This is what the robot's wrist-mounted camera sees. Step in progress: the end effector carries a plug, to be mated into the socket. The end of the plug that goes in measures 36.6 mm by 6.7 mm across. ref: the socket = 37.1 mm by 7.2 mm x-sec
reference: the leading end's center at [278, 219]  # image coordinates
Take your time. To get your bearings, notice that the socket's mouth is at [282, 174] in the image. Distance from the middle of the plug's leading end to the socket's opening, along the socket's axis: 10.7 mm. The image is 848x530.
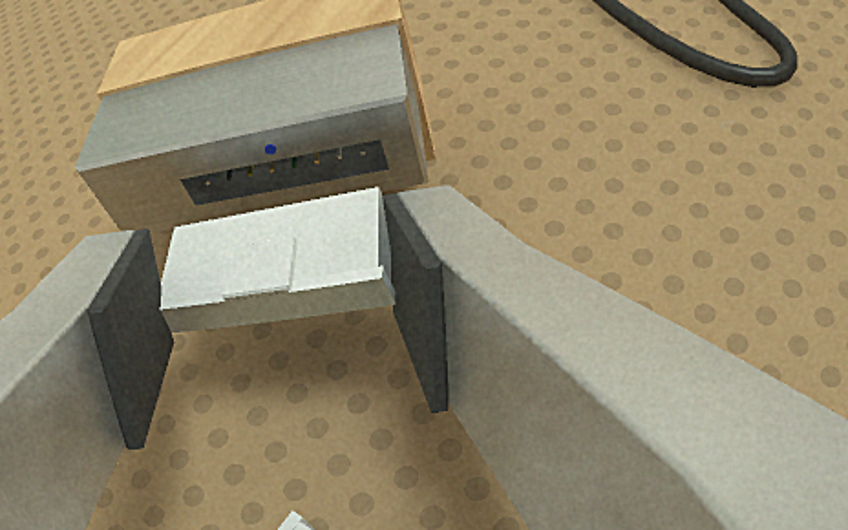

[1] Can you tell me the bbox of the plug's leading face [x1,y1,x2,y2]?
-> [175, 185, 390, 248]
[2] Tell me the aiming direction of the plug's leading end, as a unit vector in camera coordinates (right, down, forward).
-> [0.11, -0.74, 0.66]
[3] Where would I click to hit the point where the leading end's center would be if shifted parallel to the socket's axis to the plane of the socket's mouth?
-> [282, 174]
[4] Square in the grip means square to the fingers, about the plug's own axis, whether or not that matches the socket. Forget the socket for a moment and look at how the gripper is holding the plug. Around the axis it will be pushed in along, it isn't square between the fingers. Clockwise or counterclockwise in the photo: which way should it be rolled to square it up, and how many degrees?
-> clockwise, 17 degrees
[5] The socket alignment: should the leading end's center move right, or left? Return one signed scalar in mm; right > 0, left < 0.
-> 0
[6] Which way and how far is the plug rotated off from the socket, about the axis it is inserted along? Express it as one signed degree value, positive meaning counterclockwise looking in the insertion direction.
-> +5°
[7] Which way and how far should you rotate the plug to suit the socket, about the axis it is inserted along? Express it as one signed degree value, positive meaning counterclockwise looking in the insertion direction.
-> -5°
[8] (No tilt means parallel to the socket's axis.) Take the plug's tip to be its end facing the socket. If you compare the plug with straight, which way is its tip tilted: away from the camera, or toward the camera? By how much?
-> Toward the camera, 3 degrees
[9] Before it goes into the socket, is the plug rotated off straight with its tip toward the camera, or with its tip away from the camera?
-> It's rotated with its tip toward the camera.
